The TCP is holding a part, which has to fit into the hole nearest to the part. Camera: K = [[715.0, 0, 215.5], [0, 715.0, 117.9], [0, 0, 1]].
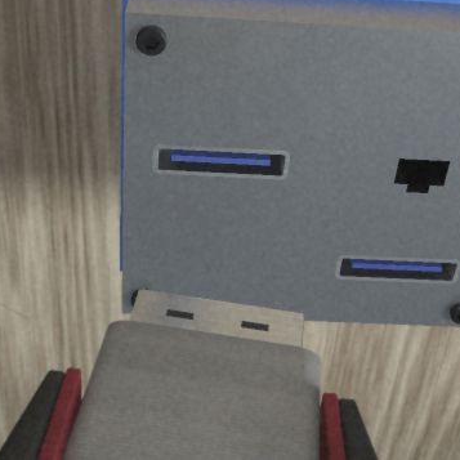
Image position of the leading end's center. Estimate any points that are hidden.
[219, 310]

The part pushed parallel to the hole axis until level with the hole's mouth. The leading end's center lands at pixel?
[215, 167]

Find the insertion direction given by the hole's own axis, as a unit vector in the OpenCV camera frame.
[-0.02, -0.47, 0.88]

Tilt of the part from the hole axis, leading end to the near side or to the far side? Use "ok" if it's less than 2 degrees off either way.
Near side

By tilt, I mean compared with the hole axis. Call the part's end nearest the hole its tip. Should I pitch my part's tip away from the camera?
Yes.

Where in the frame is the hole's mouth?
[221, 162]

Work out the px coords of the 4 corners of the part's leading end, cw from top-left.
[139, 287], [304, 312], [300, 332], [138, 308]

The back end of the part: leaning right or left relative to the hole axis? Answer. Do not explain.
Left

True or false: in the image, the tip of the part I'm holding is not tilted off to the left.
True

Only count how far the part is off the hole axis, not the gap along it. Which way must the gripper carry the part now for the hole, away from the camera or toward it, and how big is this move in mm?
Toward the camera, 1 mm.

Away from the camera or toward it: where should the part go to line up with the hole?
Toward it

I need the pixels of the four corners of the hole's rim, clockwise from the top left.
[157, 148], [285, 154], [282, 175], [156, 169]

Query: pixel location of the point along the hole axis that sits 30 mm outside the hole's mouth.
[224, 245]

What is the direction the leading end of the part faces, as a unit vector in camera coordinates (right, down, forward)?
[0.14, -0.51, 0.85]
